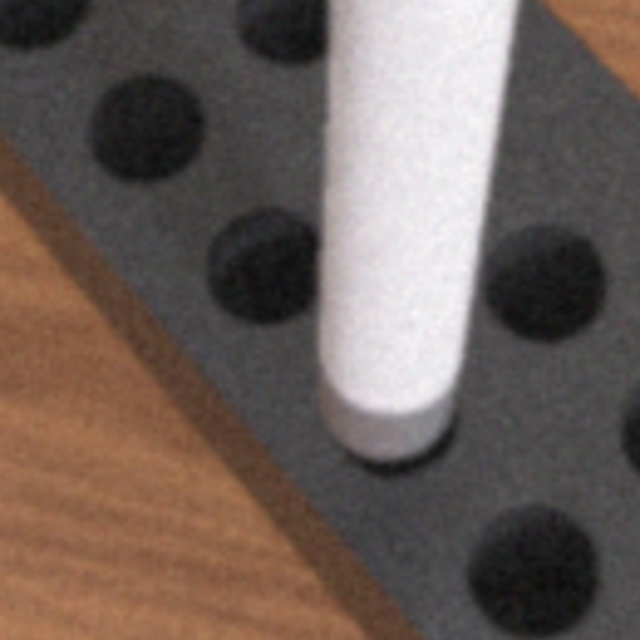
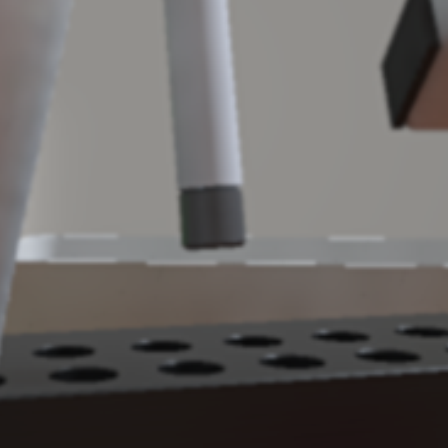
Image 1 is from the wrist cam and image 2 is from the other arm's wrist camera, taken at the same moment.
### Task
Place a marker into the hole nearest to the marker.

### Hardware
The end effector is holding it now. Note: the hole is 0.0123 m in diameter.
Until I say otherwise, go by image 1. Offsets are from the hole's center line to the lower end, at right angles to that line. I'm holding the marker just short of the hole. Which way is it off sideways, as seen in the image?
Left.
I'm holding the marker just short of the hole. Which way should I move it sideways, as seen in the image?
Right.
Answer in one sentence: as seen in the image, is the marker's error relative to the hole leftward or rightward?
Its error is leftward.
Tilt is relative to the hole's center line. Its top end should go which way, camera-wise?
Toward the camera.
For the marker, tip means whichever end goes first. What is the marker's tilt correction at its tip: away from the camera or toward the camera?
The tip needs 6° away from the camera.
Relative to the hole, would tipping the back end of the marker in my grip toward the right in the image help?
No
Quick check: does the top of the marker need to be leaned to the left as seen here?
Yes.
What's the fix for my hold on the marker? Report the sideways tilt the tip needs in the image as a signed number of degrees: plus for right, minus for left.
4°
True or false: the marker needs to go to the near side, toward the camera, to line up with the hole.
False
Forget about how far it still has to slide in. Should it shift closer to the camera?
No
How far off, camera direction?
4.8 mm too close to the camera.
